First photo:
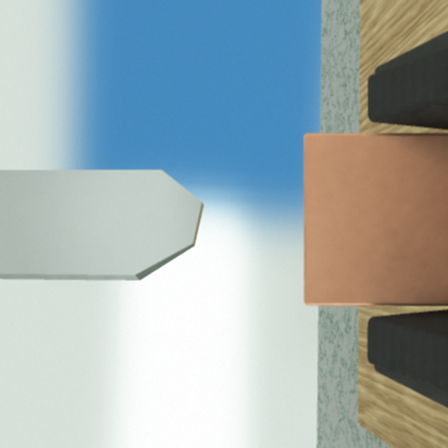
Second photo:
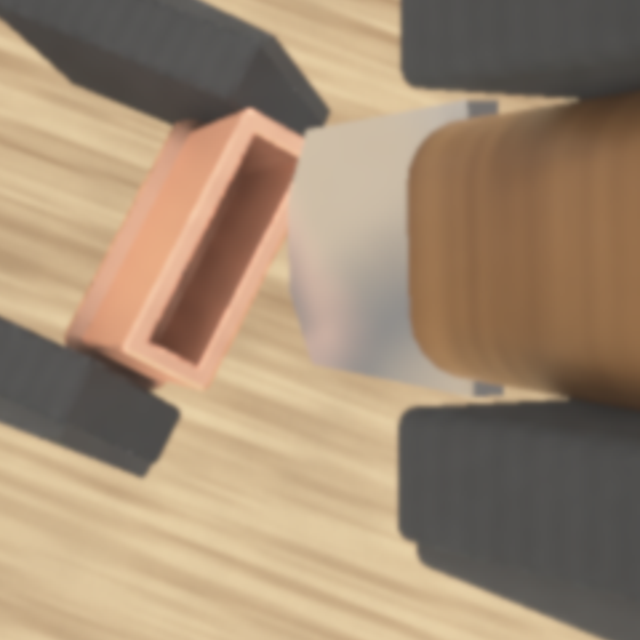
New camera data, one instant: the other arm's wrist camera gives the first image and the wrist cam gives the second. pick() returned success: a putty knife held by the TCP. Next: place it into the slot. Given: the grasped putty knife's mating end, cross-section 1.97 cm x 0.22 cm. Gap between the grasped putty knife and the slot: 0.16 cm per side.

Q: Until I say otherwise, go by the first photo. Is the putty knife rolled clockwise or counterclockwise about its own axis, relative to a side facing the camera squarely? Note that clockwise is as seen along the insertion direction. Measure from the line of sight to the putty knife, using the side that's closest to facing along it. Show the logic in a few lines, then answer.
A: Across its tip, its midline runs from (194, 244) to (202, 203)
Square to the camera, that would run from (198, 247) to (198, 200)
So it's rolled about 29° counterclockwise
Answer: counterclockwise
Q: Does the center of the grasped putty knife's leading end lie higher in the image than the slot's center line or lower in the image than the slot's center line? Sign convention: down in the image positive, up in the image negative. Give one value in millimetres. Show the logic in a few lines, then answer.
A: Tip at (198, 223), slot at (308, 219)
Gap along the axis ≈ 18.4 mm
Pushed straight in, it lands at (309, 223)
Its miss has a component of 4.4 px down in the image
Scale that way ≈ 6.14 px/mm
Offset = 4.4 / 6.14 = 0.7 mm
Answer: 0.7
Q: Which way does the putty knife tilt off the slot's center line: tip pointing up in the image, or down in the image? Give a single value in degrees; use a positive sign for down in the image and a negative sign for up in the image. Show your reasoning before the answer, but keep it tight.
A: Tip at (198, 223)
30 mm back along its center line: (24, 222)
If it were straight, that would be at (18, 223)
The difference has a component of 0.6 px up in the image
At about 5.99 px/mm, that's 0.6 / 5.99 = 0.1 mm
Its tail end leans asin(0.1 / 30) = 0° that way
Answer: 0
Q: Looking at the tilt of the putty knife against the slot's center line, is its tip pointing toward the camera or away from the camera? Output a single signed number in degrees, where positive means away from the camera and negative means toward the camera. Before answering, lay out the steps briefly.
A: Tip at (198, 223)
30 mm back along its center line: (24, 222)
If it were straight, that would be at (18, 223)
The difference has a component of 5.0 px away from the camera
At about 3.69 px/mm, that's 5.0 / 3.69 = 1.4 mm
Its tail end leans asin(1.4 / 30) = 3° that way, so its tip points toward the camera
Answer: -3
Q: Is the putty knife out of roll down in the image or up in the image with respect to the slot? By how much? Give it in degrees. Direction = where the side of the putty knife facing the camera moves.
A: up, 29°
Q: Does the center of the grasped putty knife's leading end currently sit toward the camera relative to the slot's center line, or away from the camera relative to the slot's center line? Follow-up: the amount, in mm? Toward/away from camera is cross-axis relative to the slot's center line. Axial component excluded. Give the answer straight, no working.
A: away, 1.8 mm
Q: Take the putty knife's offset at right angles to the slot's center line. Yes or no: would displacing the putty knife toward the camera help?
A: Yes
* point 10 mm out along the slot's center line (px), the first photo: (246, 219)
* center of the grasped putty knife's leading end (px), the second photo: (294, 246)
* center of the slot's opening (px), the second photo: (227, 249)
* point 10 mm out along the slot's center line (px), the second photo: (251, 246)
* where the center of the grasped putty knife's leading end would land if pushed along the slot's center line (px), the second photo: (246, 250)
